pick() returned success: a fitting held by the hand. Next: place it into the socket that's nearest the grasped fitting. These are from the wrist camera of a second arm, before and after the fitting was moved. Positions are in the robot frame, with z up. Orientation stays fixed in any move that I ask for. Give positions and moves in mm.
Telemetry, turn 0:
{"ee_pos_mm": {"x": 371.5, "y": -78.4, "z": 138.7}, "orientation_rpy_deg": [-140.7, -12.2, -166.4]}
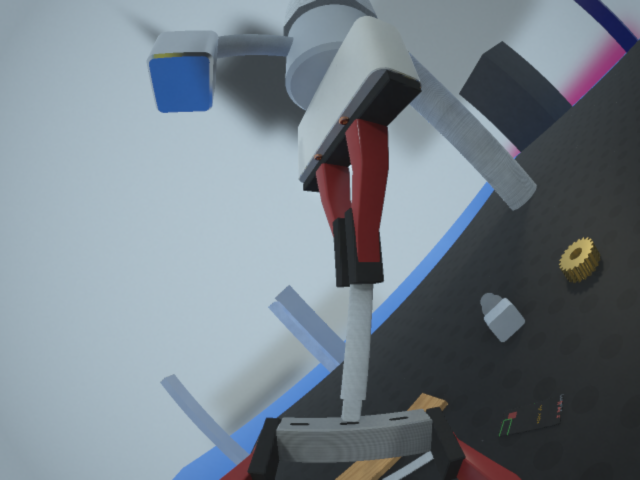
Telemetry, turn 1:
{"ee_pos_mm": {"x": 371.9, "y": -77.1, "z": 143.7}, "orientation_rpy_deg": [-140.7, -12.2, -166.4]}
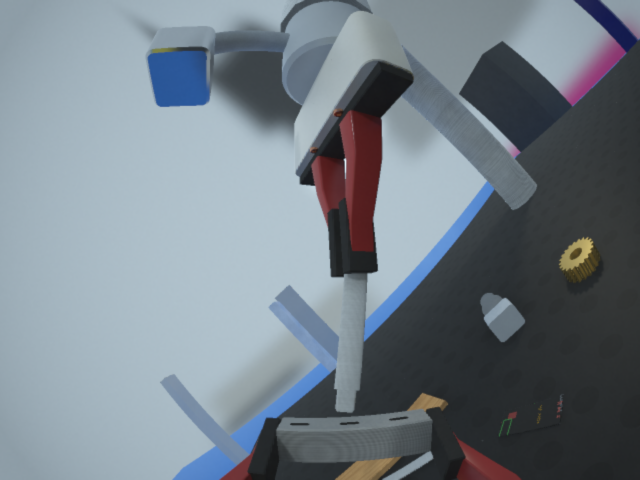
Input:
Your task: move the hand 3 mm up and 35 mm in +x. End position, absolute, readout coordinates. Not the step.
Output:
{"x": 406.9, "y": -77.1, "z": 146.7}
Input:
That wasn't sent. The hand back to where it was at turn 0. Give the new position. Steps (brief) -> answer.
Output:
Now at {"x": 371.9, "y": -77.1, "z": 143.7}
Move by {"x": -0.4, "y": -1.3, "z": -5.0}
x: 371.9 - 0.4 = 371.5
y: -77.1 - 1.3 = -78.4
z: 143.7 - 5.0 = 138.7
So: {"x": 371.5, "y": -78.4, "z": 138.7}
